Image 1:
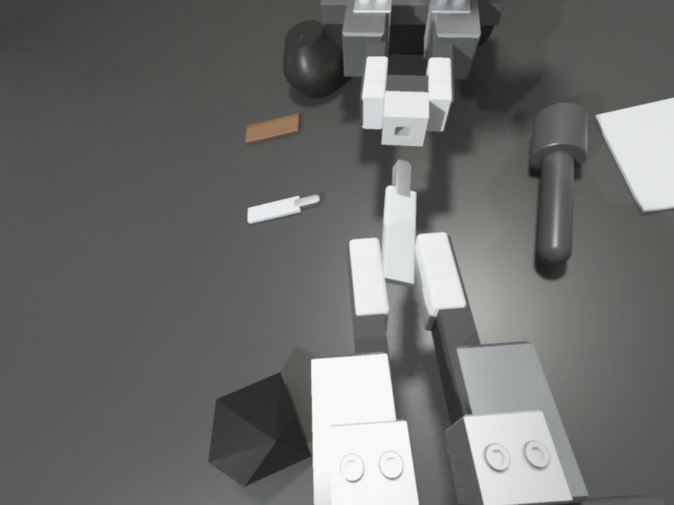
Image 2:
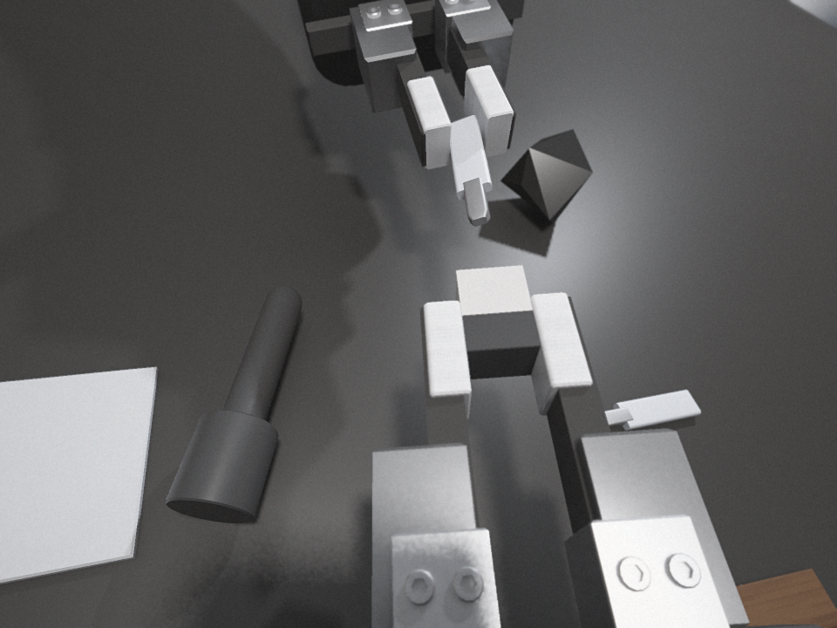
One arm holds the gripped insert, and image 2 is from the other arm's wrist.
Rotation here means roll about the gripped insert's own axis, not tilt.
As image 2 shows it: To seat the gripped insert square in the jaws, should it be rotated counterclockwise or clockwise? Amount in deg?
clockwise, 17 degrees
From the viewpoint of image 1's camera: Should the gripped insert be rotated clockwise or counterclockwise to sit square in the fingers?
counterclockwise
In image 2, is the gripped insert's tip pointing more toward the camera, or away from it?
toward
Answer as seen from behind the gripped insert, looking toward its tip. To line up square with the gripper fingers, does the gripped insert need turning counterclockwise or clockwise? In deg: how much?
counterclockwise, 17 degrees
